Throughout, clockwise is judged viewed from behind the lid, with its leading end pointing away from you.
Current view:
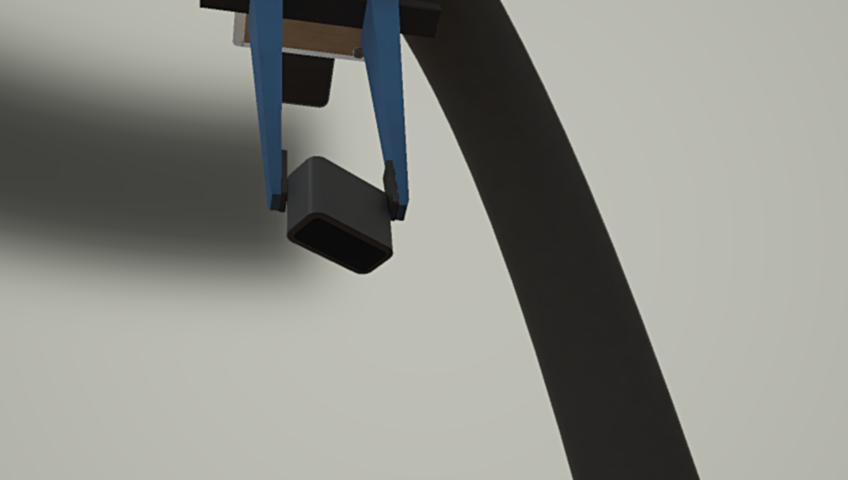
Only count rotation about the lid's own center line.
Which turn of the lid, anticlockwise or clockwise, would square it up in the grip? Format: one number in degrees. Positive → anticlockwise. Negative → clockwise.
-31
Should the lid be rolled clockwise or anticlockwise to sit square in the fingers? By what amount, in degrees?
clockwise, 31°
